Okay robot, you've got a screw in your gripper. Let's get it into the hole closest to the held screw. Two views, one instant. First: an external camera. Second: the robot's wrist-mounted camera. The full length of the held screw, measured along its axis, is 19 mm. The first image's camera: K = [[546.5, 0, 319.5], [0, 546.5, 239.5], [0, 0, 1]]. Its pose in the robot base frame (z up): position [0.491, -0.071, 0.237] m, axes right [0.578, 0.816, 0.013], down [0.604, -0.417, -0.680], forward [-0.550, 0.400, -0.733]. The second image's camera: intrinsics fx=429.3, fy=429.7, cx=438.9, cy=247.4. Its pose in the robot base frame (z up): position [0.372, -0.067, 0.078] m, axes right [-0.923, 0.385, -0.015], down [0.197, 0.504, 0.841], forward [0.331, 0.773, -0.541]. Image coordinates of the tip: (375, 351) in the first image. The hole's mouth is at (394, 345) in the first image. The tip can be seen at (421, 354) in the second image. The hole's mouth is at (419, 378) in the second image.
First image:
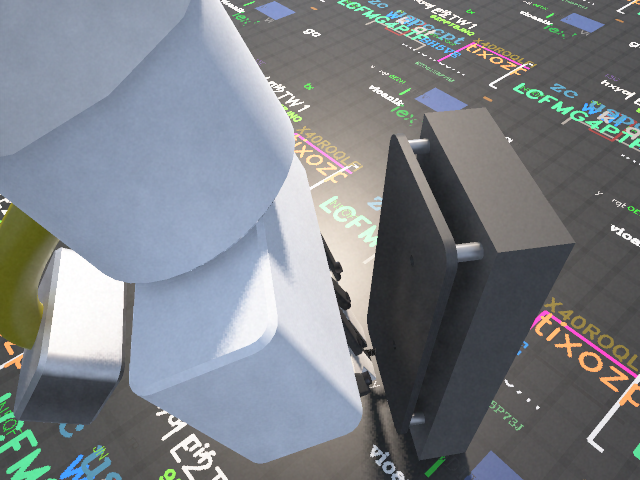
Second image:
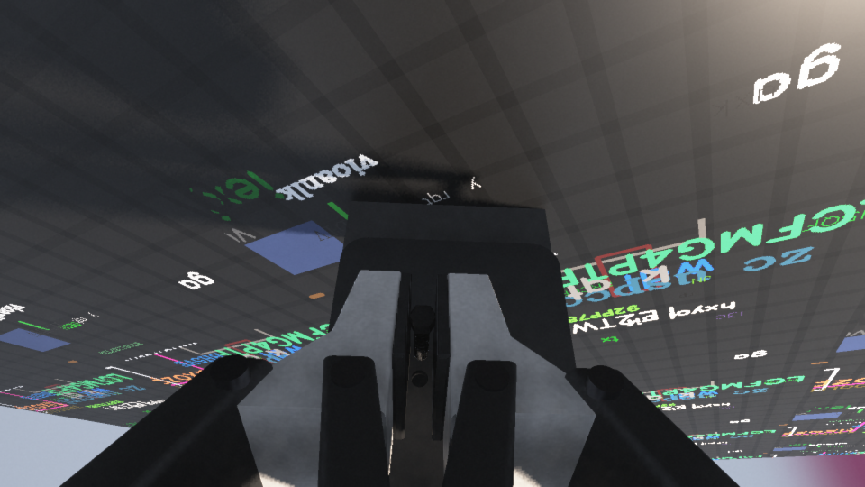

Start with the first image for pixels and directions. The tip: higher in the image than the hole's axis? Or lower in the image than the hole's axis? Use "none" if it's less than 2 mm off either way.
none
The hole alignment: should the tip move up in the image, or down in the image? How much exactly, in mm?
up, 1 mm
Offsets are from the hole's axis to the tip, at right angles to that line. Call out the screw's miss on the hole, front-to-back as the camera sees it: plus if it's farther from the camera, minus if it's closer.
+3 mm
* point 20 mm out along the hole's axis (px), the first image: (344, 352)
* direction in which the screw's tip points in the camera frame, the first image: [0.98, -0.14, 0.10]
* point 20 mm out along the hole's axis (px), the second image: (420, 348)
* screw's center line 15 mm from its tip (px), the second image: (422, 325)
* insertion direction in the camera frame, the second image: [-0.05, 0.54, 0.84]
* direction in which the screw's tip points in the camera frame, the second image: [-0.05, 0.57, 0.82]
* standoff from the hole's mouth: 7 mm
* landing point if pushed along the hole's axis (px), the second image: (420, 364)
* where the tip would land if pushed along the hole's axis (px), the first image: (393, 349)
